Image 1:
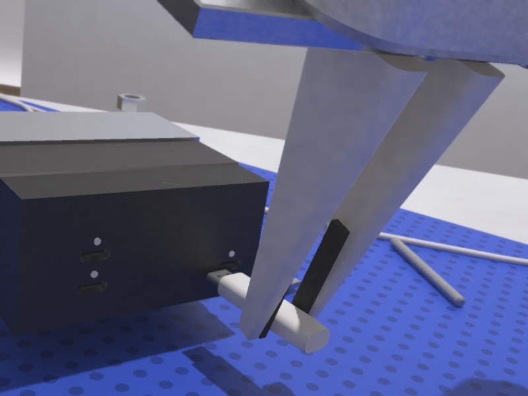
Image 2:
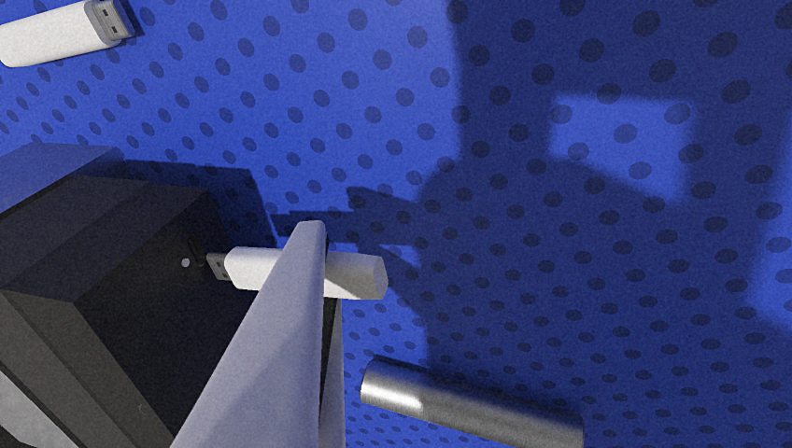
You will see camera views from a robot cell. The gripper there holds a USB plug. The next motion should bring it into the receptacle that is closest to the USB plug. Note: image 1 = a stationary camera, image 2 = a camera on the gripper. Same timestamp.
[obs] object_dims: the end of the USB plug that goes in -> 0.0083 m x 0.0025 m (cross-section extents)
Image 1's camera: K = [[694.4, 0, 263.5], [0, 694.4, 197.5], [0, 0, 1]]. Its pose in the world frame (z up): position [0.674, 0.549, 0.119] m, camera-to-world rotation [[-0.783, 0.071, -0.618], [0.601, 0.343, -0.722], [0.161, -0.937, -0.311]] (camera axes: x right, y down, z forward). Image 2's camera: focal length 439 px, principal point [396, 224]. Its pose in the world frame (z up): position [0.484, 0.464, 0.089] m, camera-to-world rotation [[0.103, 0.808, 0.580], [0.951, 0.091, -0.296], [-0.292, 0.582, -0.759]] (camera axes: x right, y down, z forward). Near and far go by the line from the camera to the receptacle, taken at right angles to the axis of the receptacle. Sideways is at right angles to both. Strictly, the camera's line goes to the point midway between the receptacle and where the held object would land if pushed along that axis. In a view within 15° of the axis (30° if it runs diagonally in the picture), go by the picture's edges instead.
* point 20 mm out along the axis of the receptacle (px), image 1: [266, 293]
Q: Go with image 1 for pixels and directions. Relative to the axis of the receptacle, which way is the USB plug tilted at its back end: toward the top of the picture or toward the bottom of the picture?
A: up
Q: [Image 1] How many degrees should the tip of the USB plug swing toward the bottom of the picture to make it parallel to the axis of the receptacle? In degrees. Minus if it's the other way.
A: -2.9
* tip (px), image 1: [216, 274]
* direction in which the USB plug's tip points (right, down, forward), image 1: [-0.66, -0.33, 0.67]
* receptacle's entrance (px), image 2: [196, 250]
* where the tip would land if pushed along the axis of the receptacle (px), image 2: [209, 265]
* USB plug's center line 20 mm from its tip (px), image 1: [257, 301]
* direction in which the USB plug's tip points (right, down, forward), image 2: [-0.94, -0.02, 0.34]
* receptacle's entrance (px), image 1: [229, 265]
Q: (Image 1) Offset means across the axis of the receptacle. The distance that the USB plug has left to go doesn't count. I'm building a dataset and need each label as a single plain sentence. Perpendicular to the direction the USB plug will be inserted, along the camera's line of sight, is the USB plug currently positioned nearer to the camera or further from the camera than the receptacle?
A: It is positioned nearer to the camera.
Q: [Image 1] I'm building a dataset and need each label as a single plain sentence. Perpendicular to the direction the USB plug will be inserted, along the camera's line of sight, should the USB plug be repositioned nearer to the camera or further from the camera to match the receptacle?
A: It should be repositioned further from the camera.
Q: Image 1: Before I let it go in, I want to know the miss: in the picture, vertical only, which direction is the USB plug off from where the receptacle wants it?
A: Down
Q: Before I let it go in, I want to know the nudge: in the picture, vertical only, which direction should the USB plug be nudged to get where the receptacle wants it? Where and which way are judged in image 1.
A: Up
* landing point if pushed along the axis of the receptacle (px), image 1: [213, 272]
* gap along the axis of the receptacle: 1.6 mm
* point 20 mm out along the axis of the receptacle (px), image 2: [268, 260]
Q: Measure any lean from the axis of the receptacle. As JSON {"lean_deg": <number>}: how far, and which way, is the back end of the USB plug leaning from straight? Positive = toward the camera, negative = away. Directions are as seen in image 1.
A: {"lean_deg": -3.8}
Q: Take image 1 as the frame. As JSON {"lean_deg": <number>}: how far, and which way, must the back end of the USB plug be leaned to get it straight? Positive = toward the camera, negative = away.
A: {"lean_deg": 3.8}
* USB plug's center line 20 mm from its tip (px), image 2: [282, 270]
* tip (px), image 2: [214, 266]
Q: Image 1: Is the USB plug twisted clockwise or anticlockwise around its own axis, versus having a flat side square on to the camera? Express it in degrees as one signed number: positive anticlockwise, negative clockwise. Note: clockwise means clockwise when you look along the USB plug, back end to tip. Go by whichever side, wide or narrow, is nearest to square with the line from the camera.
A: +34.6
